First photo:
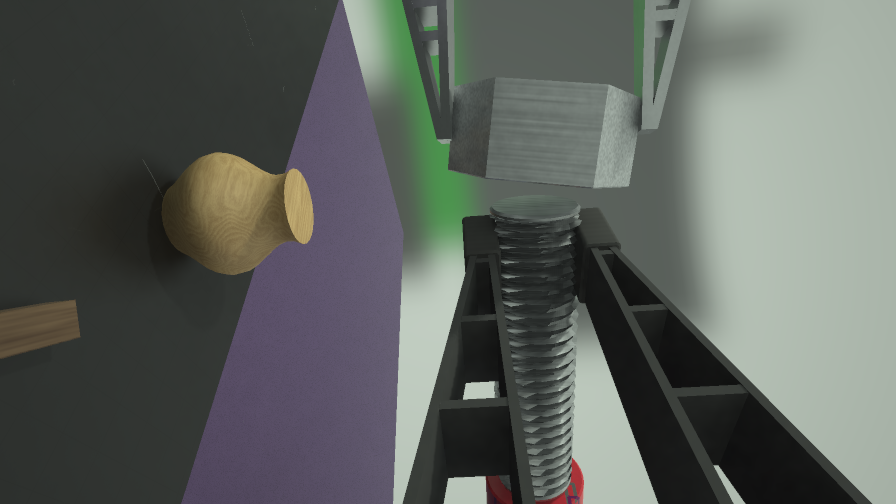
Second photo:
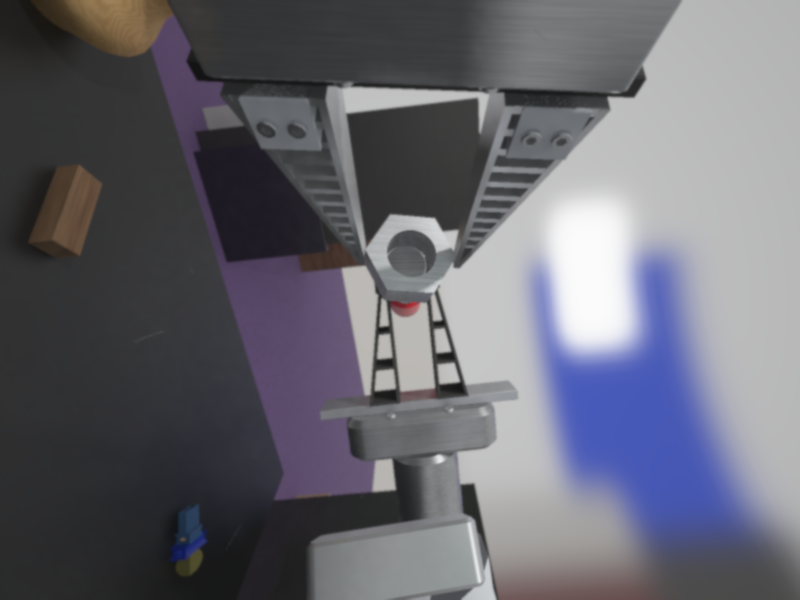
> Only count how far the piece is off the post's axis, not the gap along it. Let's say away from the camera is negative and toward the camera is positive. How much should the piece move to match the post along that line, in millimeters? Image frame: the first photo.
-2.4 mm
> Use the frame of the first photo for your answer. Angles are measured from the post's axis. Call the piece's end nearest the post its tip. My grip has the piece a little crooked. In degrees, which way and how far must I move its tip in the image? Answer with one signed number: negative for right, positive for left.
-7°
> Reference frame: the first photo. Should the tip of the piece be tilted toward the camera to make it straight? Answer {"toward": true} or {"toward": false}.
{"toward": false}
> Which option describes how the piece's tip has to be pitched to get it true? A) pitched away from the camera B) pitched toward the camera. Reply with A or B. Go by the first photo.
A
